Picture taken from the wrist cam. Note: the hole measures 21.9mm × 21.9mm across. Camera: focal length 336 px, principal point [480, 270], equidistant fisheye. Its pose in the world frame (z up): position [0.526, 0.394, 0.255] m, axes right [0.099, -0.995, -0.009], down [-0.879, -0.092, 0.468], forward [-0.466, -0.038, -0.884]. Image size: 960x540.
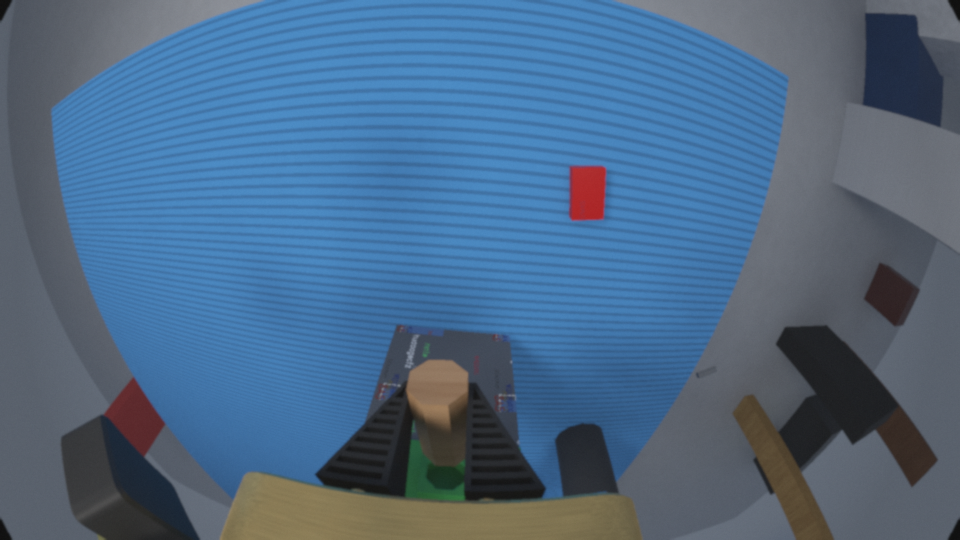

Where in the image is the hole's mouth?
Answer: [446, 472]

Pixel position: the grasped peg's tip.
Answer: [446, 445]

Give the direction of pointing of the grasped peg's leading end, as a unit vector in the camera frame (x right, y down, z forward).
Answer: [0.00, 0.86, 0.51]

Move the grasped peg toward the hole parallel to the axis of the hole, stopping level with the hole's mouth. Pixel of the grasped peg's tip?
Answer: [444, 484]

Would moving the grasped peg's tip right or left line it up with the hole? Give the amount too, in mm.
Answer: right, 0.3 mm

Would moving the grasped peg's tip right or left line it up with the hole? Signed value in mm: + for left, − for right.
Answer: -0.3

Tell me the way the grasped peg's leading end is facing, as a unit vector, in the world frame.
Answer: [-0.99, -0.10, -0.04]

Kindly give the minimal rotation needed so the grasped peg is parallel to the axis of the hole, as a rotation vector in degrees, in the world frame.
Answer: [0, 3, -6]

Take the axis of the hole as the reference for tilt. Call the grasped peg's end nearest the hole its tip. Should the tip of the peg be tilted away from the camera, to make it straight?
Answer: No

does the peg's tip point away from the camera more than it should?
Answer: yes

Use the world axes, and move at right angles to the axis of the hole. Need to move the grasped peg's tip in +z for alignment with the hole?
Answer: no

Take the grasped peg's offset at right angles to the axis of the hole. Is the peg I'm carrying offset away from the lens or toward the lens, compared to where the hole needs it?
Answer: It's offset toward the lens.

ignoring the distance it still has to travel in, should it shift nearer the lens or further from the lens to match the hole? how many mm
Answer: further from the lens, 8.3 mm

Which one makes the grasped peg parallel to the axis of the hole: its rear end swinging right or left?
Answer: right

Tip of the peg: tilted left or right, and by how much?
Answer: Right by 6°
